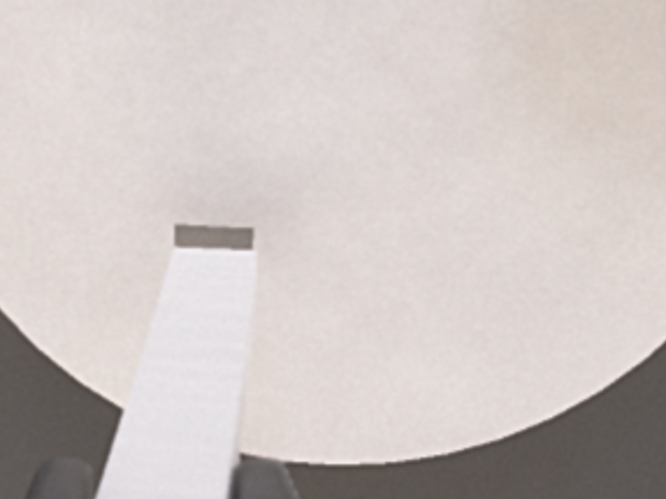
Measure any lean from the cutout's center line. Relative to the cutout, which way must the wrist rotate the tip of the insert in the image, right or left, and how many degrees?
Left, 2 degrees
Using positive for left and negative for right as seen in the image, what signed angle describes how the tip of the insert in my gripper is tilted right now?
-2°
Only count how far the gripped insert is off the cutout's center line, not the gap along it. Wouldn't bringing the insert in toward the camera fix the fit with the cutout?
No
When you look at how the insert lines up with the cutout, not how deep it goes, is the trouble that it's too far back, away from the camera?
No
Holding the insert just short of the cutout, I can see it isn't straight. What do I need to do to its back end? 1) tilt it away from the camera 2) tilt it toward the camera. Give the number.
1
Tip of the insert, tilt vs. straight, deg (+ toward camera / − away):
-3°
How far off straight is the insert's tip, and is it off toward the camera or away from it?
3°, away from the camera
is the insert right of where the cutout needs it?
yes
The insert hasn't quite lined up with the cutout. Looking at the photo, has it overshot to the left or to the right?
It has overshot to the right.
